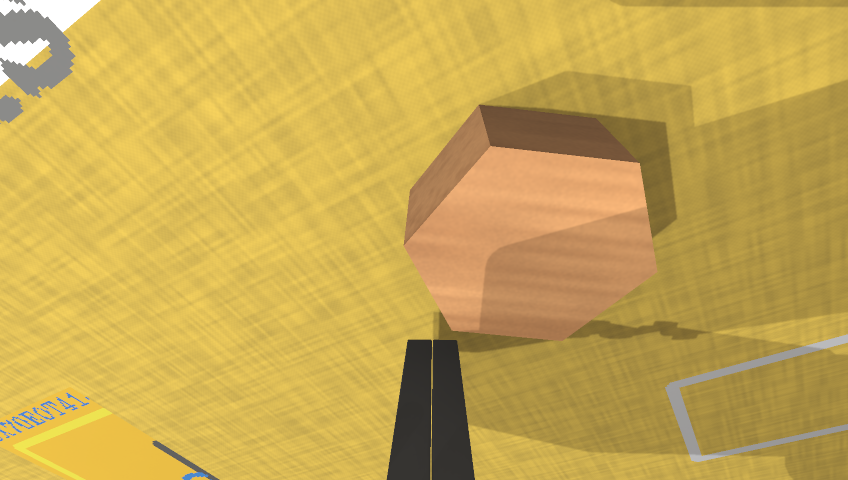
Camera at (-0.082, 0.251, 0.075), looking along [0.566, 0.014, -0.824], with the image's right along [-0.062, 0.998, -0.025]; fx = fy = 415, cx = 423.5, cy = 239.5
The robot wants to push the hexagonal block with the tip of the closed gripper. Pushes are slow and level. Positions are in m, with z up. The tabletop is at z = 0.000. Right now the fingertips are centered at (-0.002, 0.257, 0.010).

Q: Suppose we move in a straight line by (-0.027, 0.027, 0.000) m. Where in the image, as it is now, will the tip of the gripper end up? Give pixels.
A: (572, 285)

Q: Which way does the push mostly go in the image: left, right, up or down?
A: right

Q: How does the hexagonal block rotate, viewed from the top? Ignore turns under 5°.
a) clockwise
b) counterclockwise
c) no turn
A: b
